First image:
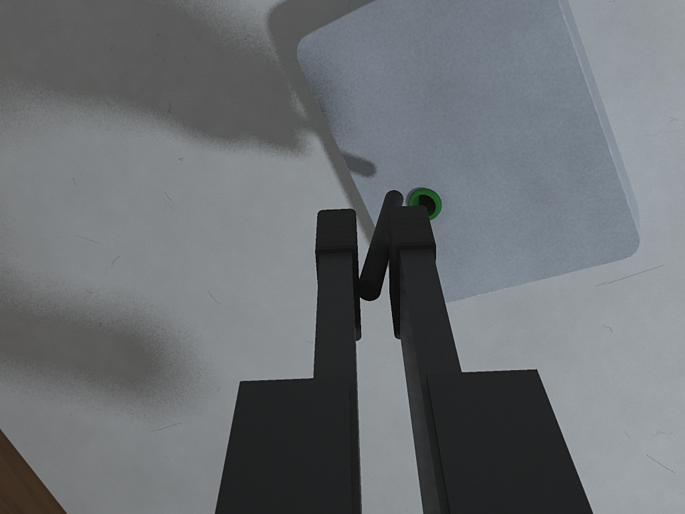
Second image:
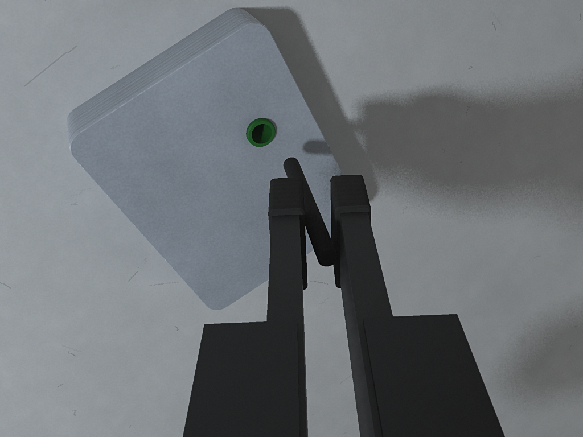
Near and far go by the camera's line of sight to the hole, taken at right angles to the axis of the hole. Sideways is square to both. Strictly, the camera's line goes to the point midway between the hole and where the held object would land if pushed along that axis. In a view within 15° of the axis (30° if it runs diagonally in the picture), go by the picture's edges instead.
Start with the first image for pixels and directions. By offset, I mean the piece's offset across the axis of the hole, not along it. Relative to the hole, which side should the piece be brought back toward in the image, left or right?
Right
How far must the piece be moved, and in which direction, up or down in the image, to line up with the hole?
6 mm down
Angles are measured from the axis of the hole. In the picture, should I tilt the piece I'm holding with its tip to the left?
No
